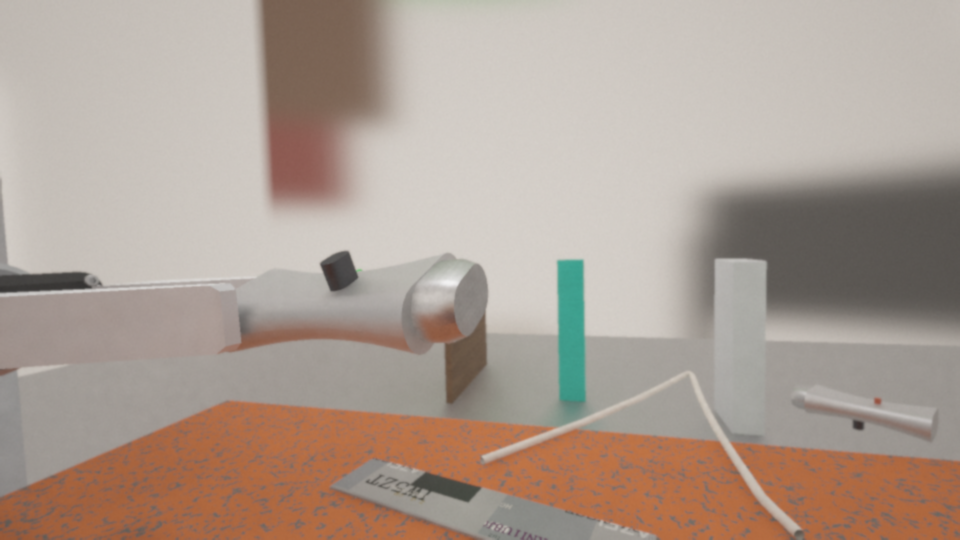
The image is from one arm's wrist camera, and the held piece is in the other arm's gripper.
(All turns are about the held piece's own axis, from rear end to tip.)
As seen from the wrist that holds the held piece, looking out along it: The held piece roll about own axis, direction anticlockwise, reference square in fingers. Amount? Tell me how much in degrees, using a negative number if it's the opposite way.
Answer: -21.8
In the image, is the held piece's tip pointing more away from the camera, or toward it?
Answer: Toward
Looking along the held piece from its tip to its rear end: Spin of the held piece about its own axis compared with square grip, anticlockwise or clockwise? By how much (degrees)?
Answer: Anticlockwise, 21.8°
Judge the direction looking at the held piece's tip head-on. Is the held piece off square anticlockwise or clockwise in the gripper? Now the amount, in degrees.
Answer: Anticlockwise, 21.8°
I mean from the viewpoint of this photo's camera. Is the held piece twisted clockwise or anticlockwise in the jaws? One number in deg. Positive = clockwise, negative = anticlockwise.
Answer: -21.8
